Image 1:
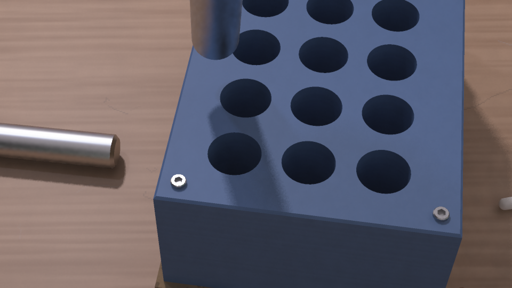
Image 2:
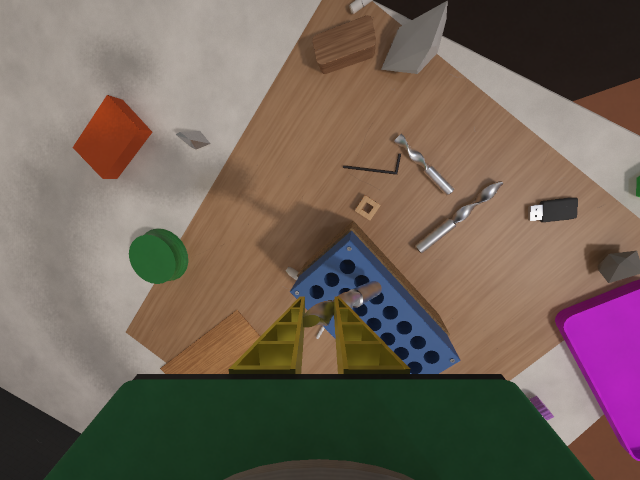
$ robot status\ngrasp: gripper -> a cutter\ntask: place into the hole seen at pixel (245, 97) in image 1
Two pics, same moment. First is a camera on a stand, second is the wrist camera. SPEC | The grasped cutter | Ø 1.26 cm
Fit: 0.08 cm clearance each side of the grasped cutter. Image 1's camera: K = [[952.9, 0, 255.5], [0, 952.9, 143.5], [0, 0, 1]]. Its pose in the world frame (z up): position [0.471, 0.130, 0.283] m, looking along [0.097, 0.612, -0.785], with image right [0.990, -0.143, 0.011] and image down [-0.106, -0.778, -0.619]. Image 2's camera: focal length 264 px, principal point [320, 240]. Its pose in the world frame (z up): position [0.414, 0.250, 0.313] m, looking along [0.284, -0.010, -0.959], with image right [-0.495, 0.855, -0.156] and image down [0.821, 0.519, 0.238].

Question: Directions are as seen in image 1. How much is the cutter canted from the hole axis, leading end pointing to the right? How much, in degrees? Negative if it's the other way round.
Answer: -2

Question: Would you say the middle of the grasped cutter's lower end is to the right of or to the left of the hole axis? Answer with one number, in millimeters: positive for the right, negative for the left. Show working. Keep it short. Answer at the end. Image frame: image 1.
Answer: Leading end at [215, 39], hole at [245, 97]
Gap along the axis ≈ 15.4 mm
Pushed straight in, it lands at [216, 78]
Its miss has a component of 28.8 px to the left
Scale that way ≈ 3.62 px/mm
Offset = 28.8 / 3.62 = 8.0 mm
Answer: -8.0

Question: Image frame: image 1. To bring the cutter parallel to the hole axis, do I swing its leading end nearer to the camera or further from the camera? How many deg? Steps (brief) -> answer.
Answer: If it were straight, the cutter would be seen about 45° from end-on
It's seen about 21° from end-on
Its tail end leans 45 - 21 = 24° nearer to the camera, so its leading end points further from the camera
Answer: nearer, 24 degrees

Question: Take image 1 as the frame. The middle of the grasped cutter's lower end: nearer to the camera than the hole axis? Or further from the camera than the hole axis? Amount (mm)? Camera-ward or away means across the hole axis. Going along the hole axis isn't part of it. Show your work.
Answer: Image 1: leading end at [215, 39], hole at [245, 97]
Image 2: leading end at [374, 288], hole at [361, 282]
Let g be the gap along the axis, d the offset away from image 1's camera, and s the offset to the right in image 1
s ≈ -7.9 mm
In image 1 it looks 15.6 mm out along the axis: 0.66 g + 0.75 d + 0.02 s = 15.6
In image 2 it looks 10.8 mm across the axis (right is positive): 0.78 d - 0.62 s = 10.8
Solving: g = 15.3 mm, d = 7.6 mm
Answer: further, 7.6 mm
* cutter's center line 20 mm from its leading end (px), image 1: [215, 10]
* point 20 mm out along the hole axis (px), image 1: [245, 46]
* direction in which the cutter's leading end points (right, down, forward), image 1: [-0.05, 0.25, 0.97]
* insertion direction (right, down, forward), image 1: [-0.01, 0.62, 0.79]
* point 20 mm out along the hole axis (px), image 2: [361, 291]
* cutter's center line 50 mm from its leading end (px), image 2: [352, 299]
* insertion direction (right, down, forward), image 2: [0.16, -0.24, 0.96]
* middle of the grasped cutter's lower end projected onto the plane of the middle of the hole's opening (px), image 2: [373, 281]

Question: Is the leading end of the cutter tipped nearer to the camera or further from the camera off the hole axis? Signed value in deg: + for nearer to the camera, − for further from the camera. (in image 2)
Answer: -15

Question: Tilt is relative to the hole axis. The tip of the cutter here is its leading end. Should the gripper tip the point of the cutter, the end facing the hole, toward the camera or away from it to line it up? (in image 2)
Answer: Toward the camera
